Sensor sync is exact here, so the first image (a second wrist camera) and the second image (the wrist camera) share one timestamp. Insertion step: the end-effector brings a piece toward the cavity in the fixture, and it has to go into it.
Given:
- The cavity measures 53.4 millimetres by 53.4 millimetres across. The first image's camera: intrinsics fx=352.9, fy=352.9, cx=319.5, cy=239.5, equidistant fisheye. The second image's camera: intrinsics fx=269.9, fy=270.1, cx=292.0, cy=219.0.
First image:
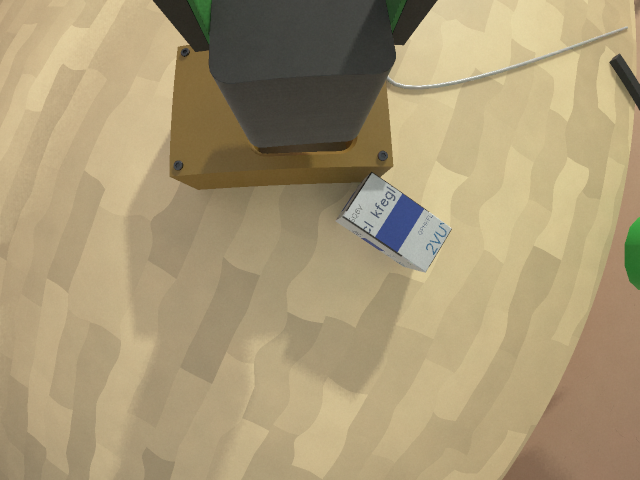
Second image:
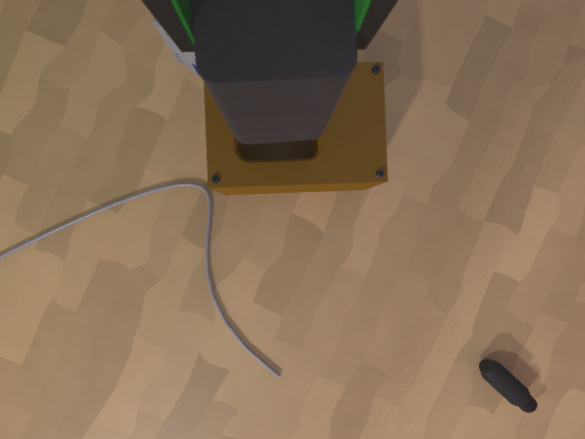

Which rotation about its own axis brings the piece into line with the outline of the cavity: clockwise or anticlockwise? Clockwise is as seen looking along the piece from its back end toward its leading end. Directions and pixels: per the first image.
Clockwise
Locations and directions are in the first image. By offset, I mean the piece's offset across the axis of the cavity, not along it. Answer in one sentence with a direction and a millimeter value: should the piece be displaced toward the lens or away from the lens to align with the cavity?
It should be displaced 3.4 mm away from the lens.
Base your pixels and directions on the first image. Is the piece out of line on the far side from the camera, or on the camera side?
On the camera side, 3.4 mm.
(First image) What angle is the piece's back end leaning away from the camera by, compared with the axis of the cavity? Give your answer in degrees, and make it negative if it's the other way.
0.0
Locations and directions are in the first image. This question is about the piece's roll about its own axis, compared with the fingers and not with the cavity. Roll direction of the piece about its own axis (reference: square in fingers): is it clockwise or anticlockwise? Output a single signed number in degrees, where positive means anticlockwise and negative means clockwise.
2.3
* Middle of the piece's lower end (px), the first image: [300, 92]
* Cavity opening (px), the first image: [301, 103]
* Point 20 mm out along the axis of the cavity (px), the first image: [301, 88]
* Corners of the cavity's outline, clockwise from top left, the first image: [252, 63], [348, 59], [354, 150], [251, 153]
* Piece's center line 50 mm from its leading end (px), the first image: [299, 34]
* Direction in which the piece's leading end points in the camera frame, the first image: [-0.04, 0.00, 1.00]
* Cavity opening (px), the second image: [277, 118]
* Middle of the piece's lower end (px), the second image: [276, 96]
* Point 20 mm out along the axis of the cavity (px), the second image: [276, 105]
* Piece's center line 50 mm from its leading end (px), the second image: [274, 38]
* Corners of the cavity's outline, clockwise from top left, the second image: [234, 78], [316, 76], [319, 157], [237, 160]
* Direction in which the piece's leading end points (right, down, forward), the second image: [-0.04, 0.00, 1.00]
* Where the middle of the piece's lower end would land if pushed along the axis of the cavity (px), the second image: [277, 112]
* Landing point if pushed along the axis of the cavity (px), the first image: [301, 109]
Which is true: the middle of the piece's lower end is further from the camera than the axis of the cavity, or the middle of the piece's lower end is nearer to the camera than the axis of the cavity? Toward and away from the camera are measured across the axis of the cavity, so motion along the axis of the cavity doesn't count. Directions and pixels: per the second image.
Further
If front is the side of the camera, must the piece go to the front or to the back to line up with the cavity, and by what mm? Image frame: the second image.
To the front, 3.4 mm.
